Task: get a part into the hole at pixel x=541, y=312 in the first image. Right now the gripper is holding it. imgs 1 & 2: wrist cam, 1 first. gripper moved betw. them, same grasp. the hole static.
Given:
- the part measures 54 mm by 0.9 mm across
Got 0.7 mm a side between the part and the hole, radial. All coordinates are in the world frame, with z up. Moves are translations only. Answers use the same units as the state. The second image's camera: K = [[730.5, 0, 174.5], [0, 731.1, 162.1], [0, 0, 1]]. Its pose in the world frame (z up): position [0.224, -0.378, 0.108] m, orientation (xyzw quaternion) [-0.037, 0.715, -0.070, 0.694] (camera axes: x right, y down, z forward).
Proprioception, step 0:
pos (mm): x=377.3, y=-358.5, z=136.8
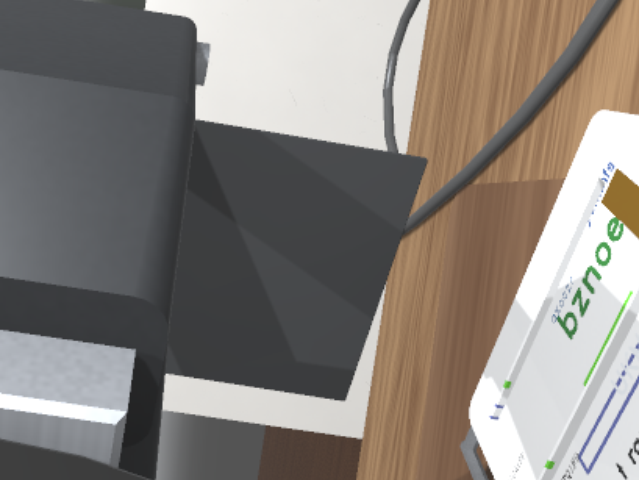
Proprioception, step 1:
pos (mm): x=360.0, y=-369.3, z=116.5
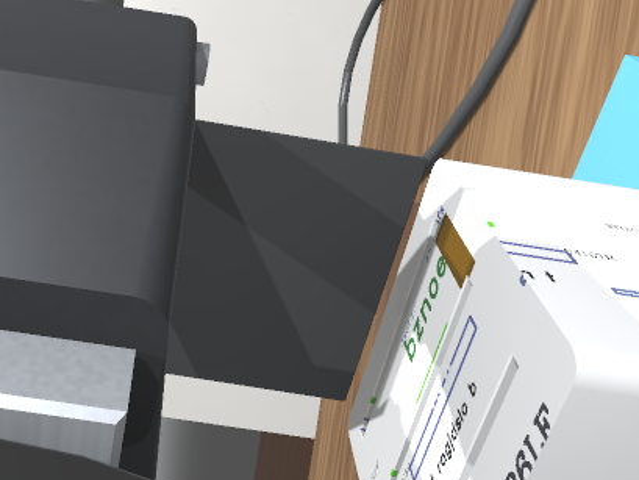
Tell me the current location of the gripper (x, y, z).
x=360.0, y=-369.3, z=116.5
